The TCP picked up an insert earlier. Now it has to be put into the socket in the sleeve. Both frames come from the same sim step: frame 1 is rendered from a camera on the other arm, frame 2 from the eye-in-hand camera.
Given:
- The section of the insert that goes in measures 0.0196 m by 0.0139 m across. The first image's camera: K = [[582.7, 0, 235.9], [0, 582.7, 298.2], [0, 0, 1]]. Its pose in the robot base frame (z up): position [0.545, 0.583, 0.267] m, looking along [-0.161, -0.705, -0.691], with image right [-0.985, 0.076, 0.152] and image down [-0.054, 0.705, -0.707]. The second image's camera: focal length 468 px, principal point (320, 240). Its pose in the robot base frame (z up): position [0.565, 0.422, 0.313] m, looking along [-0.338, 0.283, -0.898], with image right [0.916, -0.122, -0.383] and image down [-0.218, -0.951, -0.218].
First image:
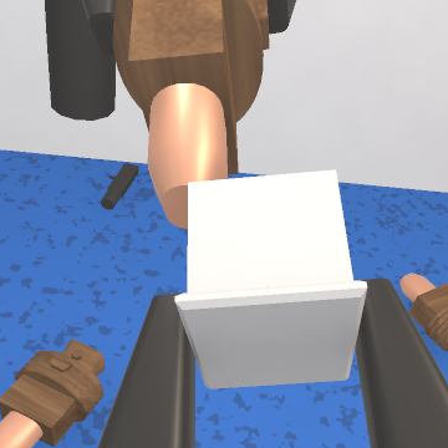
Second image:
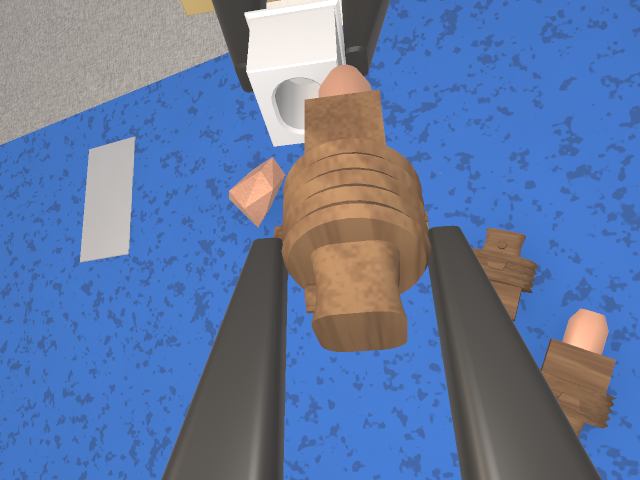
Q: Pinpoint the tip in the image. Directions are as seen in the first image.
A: (188, 208)
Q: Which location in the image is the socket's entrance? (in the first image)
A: (265, 229)
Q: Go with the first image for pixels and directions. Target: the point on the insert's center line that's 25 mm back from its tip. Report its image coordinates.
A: (189, 109)
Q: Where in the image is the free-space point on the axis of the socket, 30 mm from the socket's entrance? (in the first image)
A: (257, 115)
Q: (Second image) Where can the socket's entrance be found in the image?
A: (301, 107)
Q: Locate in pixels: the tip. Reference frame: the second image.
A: (344, 83)
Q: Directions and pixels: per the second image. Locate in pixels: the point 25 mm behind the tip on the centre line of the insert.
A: (349, 154)
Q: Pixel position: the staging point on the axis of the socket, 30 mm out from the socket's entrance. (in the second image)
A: (301, 191)
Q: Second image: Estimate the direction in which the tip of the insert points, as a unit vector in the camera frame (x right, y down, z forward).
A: [-0.02, -0.86, 0.51]
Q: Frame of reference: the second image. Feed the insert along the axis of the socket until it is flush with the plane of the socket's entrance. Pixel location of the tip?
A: (344, 81)
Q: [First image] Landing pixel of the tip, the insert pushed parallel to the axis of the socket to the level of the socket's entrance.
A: (188, 210)
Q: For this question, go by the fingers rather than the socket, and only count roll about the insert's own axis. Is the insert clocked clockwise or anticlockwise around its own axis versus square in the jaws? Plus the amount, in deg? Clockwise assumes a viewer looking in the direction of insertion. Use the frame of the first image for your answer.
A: 3° anticlockwise
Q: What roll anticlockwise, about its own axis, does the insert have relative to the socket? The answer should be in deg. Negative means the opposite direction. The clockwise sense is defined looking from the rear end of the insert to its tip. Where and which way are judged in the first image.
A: 0
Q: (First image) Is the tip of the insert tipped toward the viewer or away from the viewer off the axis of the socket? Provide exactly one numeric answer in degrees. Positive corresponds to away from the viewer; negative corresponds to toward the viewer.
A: 0
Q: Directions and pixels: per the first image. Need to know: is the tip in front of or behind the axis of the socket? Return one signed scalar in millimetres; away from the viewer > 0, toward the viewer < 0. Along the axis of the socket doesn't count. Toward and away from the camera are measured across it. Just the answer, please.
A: -6.2
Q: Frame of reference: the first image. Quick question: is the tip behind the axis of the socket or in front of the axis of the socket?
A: In front
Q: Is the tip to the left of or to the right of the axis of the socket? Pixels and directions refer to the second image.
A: Right
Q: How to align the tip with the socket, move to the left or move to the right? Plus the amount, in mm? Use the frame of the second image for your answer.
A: 12.3 mm left
